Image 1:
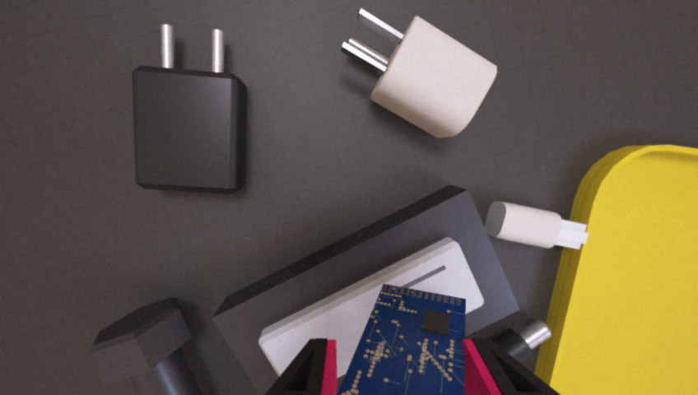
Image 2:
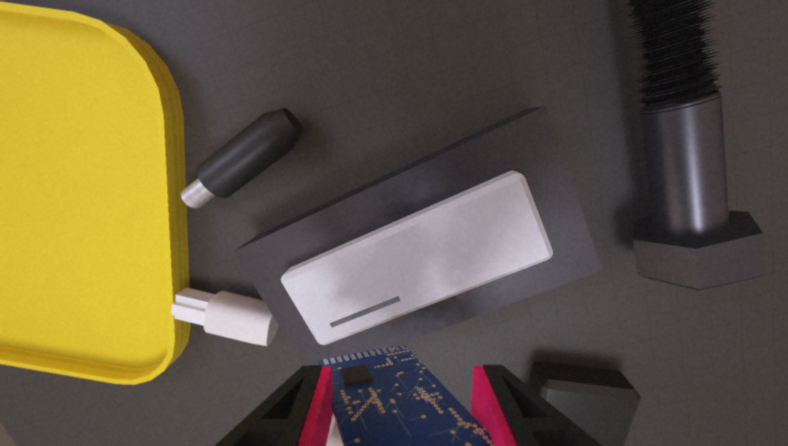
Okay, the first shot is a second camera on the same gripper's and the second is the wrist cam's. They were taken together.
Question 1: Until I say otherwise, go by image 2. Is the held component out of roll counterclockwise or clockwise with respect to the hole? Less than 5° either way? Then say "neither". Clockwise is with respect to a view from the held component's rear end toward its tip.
clockwise

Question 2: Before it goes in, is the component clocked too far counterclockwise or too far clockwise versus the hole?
clockwise

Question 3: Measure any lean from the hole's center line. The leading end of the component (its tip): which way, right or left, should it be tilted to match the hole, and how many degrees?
Right, 20°

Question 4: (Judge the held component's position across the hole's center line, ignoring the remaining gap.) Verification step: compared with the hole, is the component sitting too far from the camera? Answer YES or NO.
YES

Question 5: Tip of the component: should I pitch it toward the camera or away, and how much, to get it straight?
Toward, 19°

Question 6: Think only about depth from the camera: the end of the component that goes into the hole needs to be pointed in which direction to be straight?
Toward the camera
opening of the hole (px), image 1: [414, 282]
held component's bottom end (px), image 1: [422, 292]
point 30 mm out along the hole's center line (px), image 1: [442, 325]
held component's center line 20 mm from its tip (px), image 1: [413, 336]
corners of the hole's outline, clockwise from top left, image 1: [382, 295], [444, 264], [446, 269], [384, 300]
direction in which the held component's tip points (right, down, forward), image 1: [0.35, -0.35, 0.87]
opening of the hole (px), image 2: [364, 312]
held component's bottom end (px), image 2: [362, 354]
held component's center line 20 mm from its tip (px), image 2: [383, 386]
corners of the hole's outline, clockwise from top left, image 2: [329, 323], [398, 295], [400, 300], [331, 327]
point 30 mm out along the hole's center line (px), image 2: [347, 371]
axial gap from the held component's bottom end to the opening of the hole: 17.2 mm
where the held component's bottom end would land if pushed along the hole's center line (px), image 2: [370, 323]
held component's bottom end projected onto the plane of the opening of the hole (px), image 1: [409, 272]
